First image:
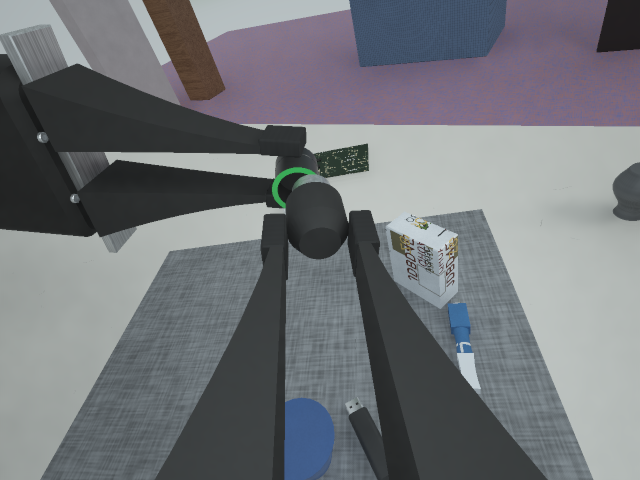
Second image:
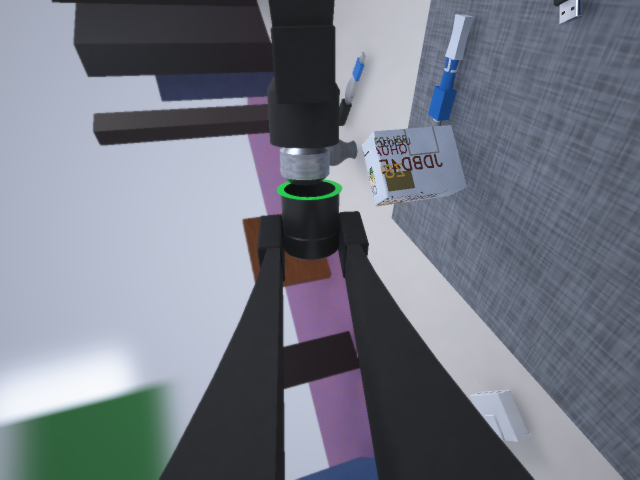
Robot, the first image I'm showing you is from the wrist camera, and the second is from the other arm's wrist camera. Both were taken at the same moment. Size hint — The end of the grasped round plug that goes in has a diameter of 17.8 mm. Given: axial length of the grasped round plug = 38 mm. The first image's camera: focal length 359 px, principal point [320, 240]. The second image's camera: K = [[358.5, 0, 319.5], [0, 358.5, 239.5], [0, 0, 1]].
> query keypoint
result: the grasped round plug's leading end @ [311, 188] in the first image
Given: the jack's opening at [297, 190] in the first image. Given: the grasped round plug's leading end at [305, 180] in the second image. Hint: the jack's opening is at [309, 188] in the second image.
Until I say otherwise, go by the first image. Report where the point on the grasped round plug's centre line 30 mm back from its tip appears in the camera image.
[318, 230]
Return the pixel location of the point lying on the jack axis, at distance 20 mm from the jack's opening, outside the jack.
[299, 216]
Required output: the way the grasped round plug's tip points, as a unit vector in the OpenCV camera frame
[-0.11, -0.65, 0.75]
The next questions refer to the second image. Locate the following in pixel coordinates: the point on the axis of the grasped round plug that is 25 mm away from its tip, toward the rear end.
[303, 109]
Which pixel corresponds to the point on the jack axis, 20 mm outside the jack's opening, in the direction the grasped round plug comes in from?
[307, 130]
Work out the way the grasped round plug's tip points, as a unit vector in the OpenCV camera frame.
[0.00, 0.90, 0.43]
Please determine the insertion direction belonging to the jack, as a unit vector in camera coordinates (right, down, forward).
[0.02, 0.89, 0.46]
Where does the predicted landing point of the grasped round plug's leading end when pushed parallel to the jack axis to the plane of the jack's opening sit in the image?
[305, 183]
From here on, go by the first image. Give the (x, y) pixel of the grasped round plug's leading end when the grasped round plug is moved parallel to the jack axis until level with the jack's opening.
[311, 187]
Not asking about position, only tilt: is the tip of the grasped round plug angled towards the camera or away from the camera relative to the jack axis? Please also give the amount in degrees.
Towards, 1°
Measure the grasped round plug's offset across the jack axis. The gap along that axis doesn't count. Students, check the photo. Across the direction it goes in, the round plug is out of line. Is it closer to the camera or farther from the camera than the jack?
Closer
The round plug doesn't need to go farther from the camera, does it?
Yes, it does.
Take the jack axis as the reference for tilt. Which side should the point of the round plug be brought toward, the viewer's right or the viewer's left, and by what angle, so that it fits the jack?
The viewer's right, 2°
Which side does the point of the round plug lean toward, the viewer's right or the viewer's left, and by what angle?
The viewer's left, 2°
